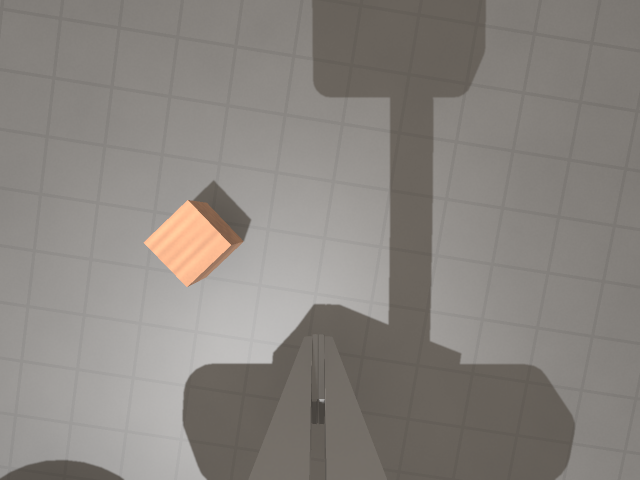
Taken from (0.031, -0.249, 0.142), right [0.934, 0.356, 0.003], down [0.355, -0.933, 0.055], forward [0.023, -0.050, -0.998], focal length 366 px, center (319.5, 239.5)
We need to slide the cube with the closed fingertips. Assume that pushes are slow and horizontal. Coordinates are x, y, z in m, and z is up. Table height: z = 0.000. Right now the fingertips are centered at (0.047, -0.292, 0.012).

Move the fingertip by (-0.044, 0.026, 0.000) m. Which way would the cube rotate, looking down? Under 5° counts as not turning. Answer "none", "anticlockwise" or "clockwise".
anticlockwise

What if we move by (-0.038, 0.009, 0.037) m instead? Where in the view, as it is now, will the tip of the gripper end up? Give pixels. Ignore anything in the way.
(192, 311)

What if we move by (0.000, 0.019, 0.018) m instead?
(339, 311)
